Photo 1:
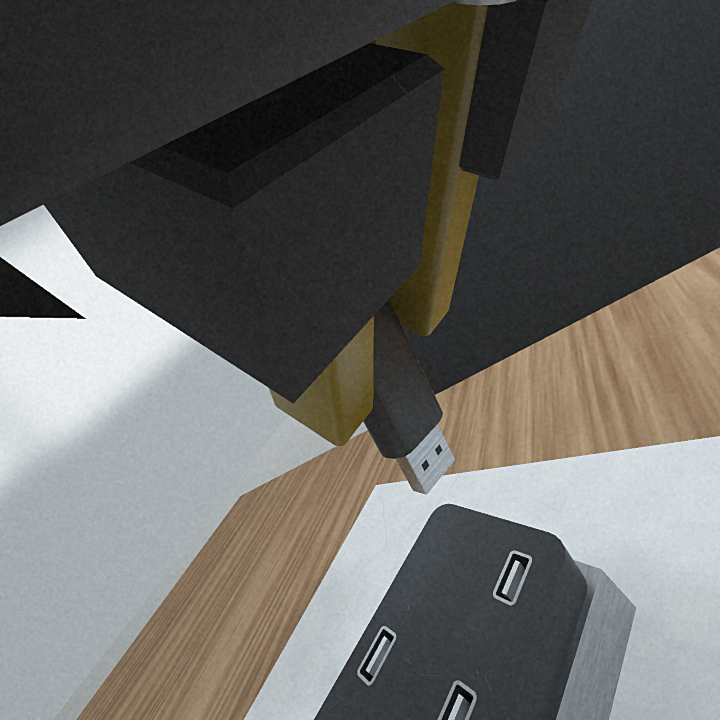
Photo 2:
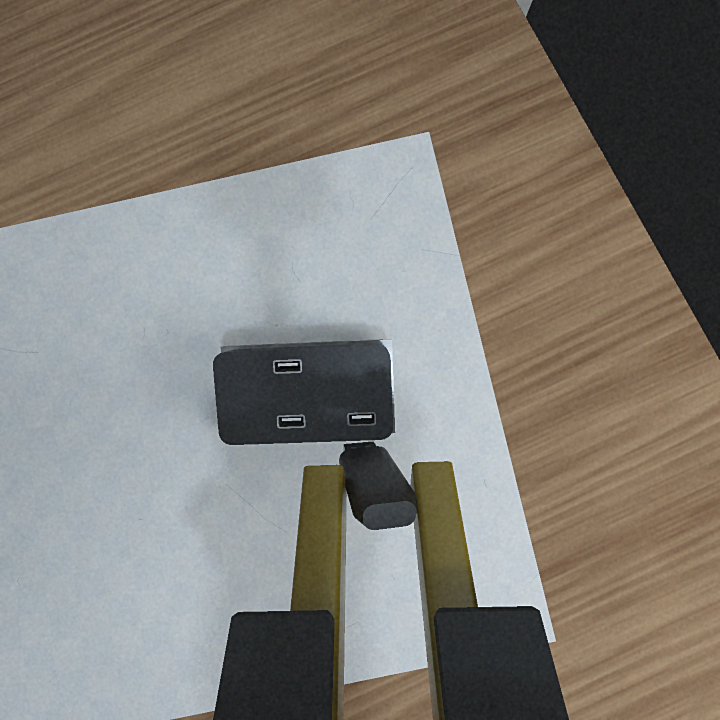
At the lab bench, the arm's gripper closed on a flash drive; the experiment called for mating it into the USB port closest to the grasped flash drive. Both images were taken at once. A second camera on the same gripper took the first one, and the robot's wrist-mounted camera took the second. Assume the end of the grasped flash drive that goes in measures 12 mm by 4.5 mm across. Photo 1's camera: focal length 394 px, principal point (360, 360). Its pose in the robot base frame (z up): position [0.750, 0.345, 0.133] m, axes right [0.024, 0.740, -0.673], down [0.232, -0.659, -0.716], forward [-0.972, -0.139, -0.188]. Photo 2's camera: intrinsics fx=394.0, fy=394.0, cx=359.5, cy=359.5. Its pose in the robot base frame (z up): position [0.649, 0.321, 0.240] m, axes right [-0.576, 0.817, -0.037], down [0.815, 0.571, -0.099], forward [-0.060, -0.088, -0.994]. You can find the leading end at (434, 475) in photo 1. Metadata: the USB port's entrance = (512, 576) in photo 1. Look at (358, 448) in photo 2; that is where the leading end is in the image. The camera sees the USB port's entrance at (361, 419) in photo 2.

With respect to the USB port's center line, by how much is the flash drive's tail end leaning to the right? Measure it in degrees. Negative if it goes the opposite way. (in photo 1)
+9
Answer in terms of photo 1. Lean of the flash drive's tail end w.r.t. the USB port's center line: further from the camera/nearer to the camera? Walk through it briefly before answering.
If it were straight, the flash drive would be seen about 50° from end-on
It's seen about 55° from end-on
Its tail end leans 55 - 50 = 5° further from the camera, so its leading end points nearer to the camera
Final answer: Further
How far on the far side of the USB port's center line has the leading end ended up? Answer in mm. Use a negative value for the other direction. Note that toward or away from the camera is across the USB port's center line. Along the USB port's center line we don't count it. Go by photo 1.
0.0
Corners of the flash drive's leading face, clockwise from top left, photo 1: (441, 457), (456, 459), (427, 495), (412, 491)
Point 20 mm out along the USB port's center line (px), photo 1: (479, 533)
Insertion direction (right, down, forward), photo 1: [0.56, 0.74, 0.36]
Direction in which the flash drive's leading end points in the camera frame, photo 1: [0.45, 0.85, 0.27]
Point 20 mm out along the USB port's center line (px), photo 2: (360, 430)
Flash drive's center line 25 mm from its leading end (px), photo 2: (370, 473)
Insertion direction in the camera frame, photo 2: [0.03, -0.11, 0.99]
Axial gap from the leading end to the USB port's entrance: 43.1 mm
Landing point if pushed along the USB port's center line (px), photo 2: (361, 419)
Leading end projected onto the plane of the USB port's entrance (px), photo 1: (512, 576)
